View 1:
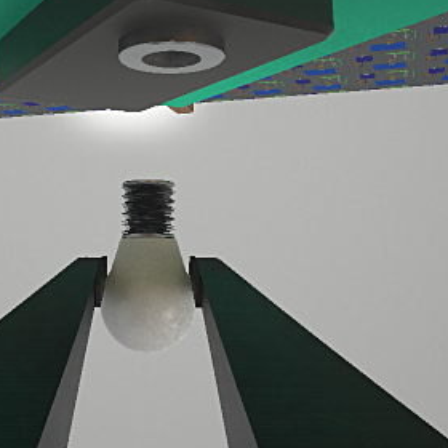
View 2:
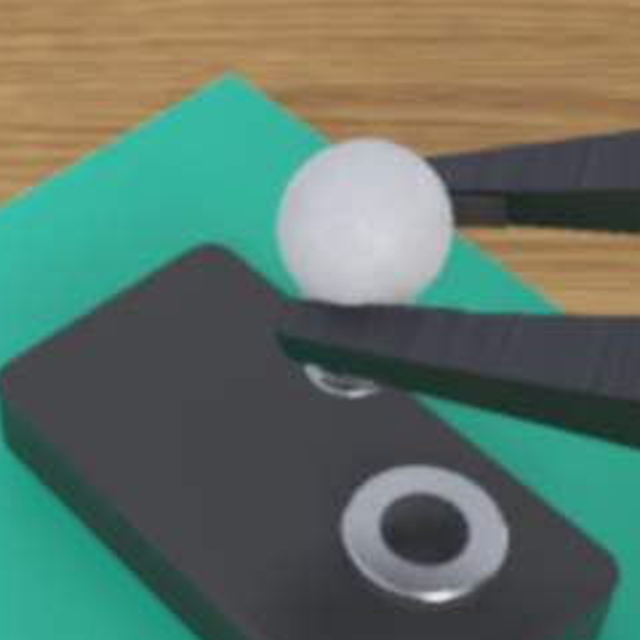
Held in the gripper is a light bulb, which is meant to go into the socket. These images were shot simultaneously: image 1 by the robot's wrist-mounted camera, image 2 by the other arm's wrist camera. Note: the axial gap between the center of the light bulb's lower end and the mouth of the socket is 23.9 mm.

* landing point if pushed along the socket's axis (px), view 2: (336, 475)
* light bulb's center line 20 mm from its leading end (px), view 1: (148, 277)
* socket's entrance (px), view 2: (424, 528)
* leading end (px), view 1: (148, 182)
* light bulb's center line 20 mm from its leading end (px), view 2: (360, 256)
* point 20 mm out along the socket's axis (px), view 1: (171, 155)
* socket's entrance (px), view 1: (171, 59)
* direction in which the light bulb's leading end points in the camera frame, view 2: [0.06, 0.64, 0.77]
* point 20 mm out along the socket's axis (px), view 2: (441, 438)
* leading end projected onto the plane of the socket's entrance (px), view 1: (148, 77)
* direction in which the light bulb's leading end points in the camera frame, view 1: [0.01, -0.97, 0.24]
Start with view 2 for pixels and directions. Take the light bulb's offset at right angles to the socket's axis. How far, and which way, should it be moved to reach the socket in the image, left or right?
13 mm right
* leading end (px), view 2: (348, 364)
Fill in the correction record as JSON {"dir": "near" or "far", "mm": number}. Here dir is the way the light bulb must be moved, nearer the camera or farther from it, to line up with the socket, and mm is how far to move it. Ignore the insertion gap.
{"dir": "near", "mm": 7}
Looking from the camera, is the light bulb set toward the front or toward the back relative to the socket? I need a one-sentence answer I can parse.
It is set toward the back.
